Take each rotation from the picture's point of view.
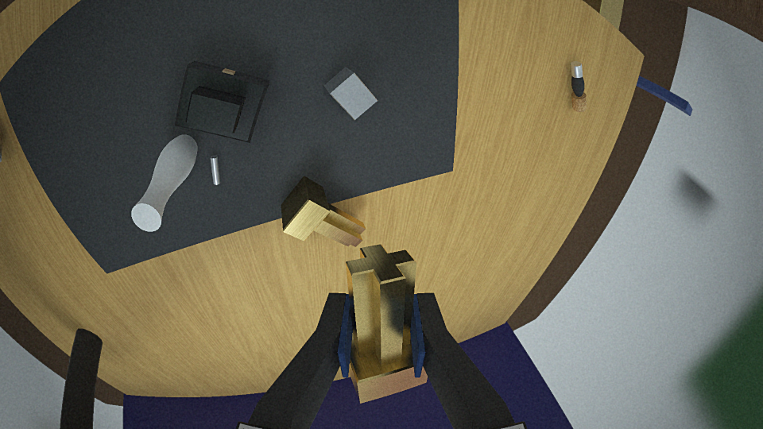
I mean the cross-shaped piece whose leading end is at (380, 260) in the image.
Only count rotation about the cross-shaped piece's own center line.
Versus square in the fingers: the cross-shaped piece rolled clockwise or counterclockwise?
counterclockwise

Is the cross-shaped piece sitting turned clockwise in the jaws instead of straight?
no
